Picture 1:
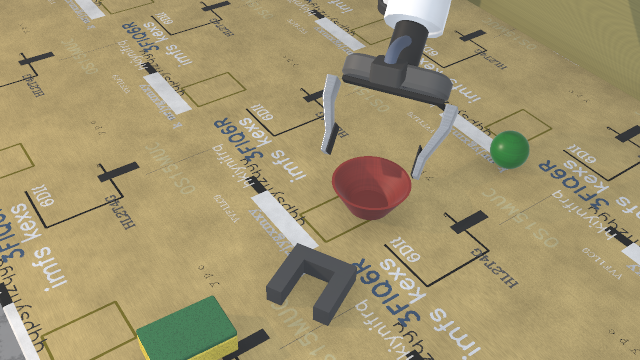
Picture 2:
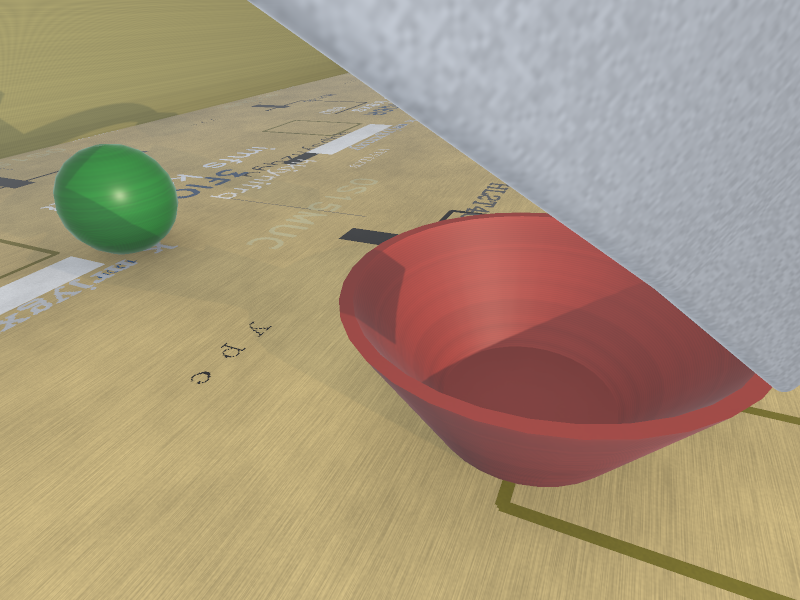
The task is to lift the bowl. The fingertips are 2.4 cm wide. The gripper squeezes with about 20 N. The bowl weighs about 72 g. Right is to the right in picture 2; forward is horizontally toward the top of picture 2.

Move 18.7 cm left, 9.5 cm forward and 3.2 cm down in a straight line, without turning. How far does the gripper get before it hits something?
About 16.2 cm
